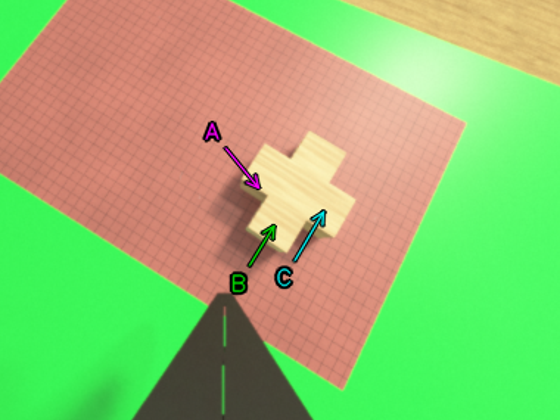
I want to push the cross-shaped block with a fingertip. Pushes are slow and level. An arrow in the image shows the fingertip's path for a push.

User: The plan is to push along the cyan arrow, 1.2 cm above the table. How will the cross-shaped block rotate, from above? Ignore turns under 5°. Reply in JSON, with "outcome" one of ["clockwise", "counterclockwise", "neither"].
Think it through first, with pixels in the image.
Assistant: The push goes from (294, 260) to (323, 212).
In the image, it goes mostly up.
The center of mass is at (293, 193).
The push's line passes right of the center of mass.
Pushing up, right of the center of mass, turns it counterclockwise.
Answer: {"outcome": "counterclockwise"}
